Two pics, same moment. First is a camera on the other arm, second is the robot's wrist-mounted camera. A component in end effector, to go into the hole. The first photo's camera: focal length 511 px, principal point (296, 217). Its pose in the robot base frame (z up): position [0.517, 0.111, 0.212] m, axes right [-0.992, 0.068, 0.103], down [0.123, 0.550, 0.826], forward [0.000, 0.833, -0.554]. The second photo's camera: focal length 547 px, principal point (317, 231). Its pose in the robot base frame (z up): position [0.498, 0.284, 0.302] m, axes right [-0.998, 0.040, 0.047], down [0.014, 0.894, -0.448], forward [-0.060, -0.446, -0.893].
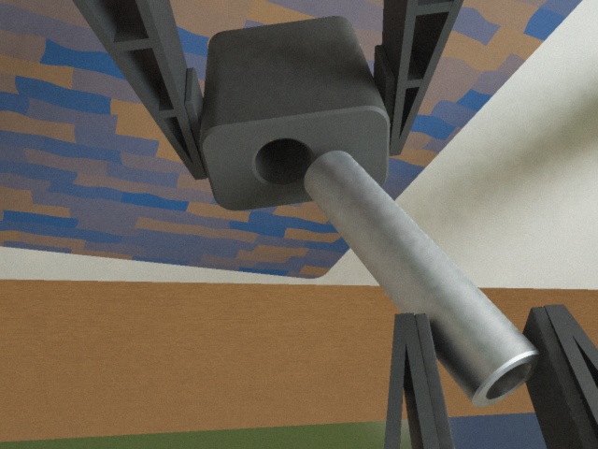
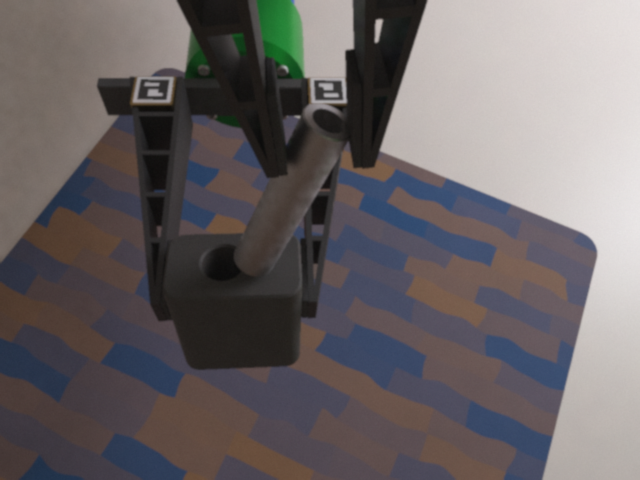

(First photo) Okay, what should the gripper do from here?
Swing the component's back end 21° left, pivoting on its leading end. Move the component 10.6 mm left and 2.3 mm toward the camera. Then push it straight in.
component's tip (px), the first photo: (329, 174)
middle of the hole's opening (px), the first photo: (283, 164)
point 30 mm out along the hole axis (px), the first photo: (293, 254)
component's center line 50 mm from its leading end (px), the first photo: (461, 327)
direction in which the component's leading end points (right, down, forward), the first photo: [-0.43, -0.60, 0.68]
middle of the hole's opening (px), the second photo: (222, 262)
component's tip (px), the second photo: (254, 259)
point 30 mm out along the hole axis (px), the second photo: (213, 202)
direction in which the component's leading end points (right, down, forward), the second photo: [-0.39, 0.60, 0.70]
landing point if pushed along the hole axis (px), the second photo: (254, 266)
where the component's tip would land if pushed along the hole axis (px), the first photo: (327, 164)
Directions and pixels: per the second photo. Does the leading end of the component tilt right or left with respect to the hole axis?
left
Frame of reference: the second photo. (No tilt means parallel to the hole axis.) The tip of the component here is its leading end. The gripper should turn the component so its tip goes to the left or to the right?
So the tip goes to the right.
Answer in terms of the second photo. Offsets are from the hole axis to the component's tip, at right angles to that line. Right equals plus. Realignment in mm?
-10.4 mm
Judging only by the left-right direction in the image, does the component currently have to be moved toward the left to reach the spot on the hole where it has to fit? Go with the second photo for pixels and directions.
Yes
